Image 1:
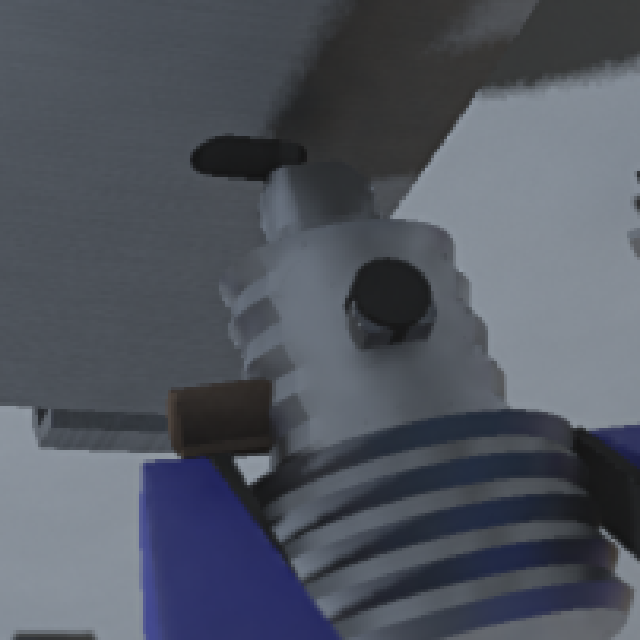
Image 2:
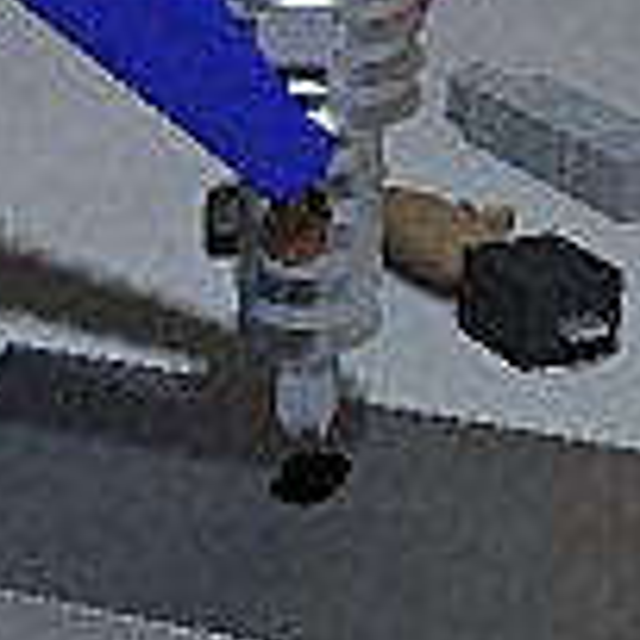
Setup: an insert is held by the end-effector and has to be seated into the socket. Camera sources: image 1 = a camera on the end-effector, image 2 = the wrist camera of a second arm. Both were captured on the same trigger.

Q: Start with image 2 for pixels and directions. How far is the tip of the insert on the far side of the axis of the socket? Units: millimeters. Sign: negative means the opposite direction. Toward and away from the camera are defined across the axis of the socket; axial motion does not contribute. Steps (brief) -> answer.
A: Image 2: tip at (306, 423), socket at (310, 477)
Image 1: tip at (308, 177), socket at (249, 159)
Let g be the gap along the axis, d the offset away from image 2's camera, and s the offset to the right in image 2
s ≈ -0.8 mm
In image 2 it looks 6.9 mm out along the axis: 0.9 g + 0.44 d = 6.9
In image 1 it looks 6.7 mm across the axis (right is positive): 0.98 d - 0.21 s = 6.7
Solving: g = 4.4 mm, d = 6.7 mm
=> +6.7
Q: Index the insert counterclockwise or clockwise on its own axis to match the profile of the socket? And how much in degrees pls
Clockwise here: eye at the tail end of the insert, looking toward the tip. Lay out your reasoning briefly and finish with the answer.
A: Across its tip, its midline runs from (284, 422) to (329, 425)
Matched to the socket, that would run from (285, 420) to (328, 426)
So it's rolled about 12° counterclockwise
=> clockwise, 12°
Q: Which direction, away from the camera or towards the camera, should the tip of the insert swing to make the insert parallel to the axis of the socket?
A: away
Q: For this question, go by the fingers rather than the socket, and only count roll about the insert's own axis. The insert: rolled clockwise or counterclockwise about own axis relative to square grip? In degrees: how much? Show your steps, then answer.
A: Across its tip, its midline runs from (284, 422) to (329, 425)
Square in the fingers, that would run from (284, 422) to (329, 425)
So it's rolled about 0°
=> 0°
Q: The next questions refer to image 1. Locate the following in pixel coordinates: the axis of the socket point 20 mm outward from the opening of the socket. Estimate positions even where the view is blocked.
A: (276, 290)
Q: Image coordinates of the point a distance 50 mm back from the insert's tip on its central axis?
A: (422, 536)
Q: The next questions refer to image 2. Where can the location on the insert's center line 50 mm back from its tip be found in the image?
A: (310, 42)
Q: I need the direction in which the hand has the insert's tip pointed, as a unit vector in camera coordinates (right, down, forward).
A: [0.06, 0.93, 0.37]
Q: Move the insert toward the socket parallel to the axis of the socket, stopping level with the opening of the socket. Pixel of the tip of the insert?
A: (305, 454)
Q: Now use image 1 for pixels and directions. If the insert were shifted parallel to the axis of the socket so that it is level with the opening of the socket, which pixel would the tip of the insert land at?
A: (301, 150)
